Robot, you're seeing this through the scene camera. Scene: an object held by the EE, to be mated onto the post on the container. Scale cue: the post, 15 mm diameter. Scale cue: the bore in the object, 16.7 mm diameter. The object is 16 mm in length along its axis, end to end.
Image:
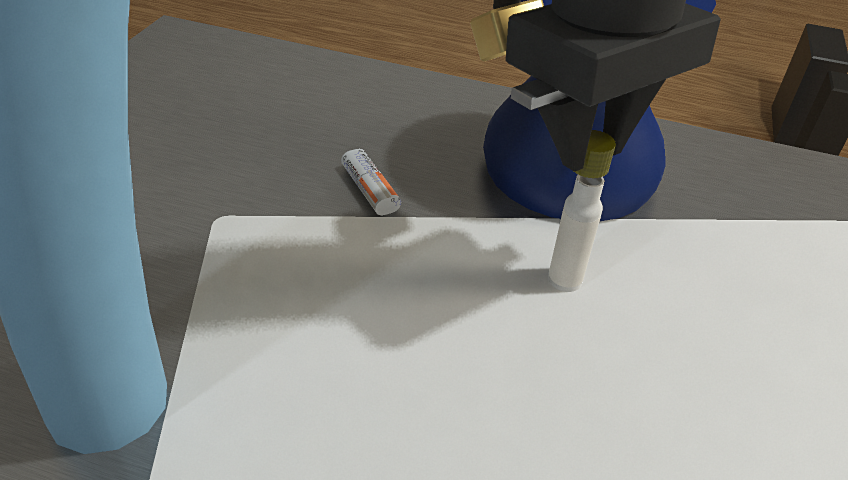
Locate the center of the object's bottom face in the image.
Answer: (589, 166)
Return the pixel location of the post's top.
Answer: (590, 178)
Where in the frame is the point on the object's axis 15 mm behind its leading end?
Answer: (594, 142)
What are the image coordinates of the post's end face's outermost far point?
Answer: (592, 171)
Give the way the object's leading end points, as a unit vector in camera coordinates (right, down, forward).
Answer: [-0.06, 0.74, 0.67]
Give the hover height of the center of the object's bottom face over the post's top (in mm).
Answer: 10.3 mm
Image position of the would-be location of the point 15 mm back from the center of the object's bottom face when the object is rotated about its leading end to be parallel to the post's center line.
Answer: (594, 142)
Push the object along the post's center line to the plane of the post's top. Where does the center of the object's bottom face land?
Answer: (585, 182)
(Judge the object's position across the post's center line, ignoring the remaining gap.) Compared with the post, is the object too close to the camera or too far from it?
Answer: Too close
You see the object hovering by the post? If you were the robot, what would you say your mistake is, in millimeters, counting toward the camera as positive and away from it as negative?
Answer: +4.2 mm
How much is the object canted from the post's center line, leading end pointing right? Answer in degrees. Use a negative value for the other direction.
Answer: 0
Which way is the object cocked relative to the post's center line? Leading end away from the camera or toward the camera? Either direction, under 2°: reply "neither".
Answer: neither
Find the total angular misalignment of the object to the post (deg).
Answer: 0°
